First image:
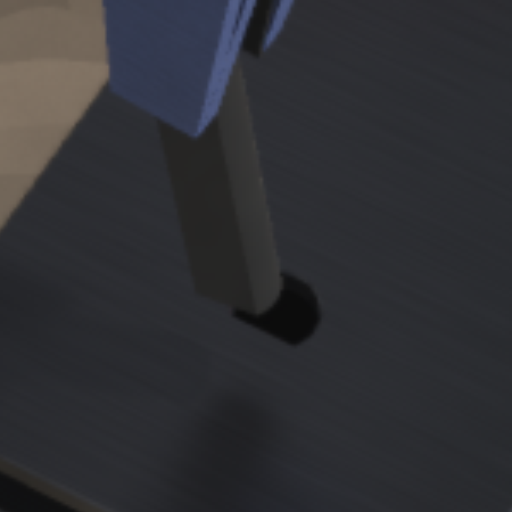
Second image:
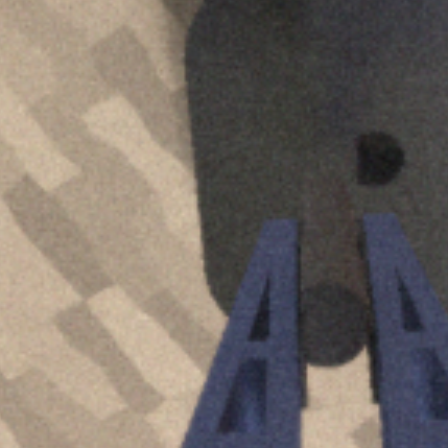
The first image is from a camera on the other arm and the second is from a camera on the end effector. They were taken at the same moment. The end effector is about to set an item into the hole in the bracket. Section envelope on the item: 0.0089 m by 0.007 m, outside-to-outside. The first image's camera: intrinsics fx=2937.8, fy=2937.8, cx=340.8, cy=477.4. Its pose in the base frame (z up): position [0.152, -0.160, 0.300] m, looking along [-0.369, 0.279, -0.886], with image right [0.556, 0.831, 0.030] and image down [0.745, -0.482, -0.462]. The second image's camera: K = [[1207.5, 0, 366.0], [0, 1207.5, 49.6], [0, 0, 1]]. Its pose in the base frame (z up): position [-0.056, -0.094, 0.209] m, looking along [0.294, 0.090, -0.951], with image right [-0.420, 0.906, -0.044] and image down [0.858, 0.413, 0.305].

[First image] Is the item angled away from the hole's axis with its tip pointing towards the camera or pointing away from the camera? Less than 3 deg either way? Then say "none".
towards
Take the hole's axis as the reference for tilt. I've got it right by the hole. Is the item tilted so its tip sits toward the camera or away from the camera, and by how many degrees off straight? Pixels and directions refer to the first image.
Tip toward the camera, 11°
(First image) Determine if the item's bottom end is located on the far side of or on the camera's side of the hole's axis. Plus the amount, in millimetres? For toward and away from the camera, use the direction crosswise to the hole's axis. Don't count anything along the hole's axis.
camera's side, 7 mm
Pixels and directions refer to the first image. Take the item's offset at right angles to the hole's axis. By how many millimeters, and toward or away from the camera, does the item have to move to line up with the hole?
7 mm away from the camera.
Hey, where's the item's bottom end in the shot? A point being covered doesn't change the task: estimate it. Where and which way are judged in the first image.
(239, 291)
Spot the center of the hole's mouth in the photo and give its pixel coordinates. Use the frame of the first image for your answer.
(275, 309)
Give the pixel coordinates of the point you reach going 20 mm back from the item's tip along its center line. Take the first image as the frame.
(210, 153)
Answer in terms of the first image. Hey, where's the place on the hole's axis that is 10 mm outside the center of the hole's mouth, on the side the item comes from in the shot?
(276, 260)
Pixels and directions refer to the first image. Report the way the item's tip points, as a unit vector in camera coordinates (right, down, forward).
[0.11, 0.62, 0.78]
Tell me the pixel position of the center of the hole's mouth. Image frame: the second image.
(374, 159)
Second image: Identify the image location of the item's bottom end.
(321, 197)
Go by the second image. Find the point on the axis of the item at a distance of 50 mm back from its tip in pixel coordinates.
(325, 291)
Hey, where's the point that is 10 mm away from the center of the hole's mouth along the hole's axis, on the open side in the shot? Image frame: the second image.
(372, 184)
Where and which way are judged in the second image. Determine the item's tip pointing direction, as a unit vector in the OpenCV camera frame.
[-0.05, -0.09, 1.00]
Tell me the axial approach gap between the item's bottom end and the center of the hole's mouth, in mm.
15 mm
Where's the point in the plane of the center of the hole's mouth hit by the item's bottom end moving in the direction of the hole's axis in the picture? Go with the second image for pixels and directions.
(328, 160)
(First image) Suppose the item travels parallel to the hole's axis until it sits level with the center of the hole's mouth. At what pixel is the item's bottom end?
(239, 361)
